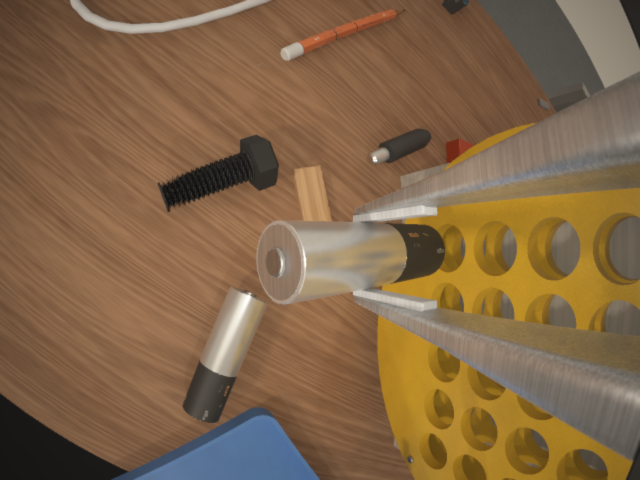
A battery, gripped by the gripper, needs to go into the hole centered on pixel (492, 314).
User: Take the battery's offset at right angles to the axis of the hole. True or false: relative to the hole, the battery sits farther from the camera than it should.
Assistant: True

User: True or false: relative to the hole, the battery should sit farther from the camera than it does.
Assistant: False

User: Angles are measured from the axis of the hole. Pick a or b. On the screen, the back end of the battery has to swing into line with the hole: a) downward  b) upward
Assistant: b

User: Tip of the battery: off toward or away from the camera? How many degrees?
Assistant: Away, 17°

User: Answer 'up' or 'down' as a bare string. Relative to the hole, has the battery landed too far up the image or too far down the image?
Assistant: up

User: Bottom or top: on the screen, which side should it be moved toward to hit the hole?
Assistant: bottom

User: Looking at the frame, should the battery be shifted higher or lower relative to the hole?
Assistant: Lower
